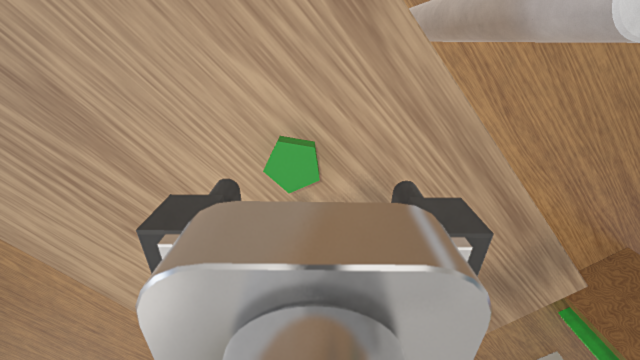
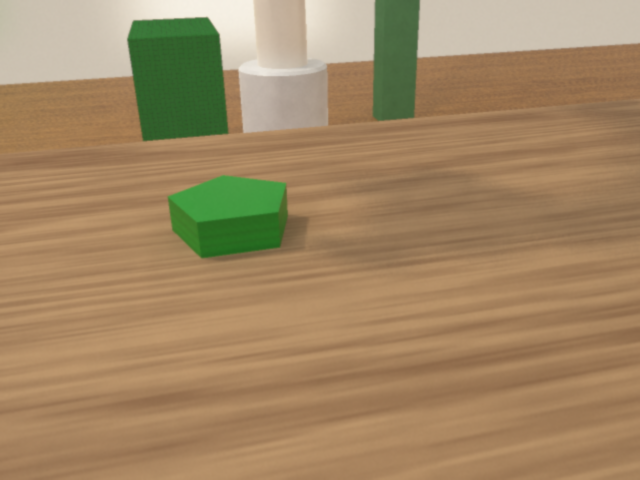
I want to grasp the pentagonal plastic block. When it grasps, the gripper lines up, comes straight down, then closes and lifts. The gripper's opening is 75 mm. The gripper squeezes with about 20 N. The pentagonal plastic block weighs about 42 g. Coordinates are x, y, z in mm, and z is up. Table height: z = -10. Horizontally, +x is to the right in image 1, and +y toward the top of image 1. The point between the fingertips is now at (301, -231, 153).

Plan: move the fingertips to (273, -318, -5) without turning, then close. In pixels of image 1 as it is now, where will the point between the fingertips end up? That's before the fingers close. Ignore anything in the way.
(293, 193)

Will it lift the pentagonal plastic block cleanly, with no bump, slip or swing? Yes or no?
No
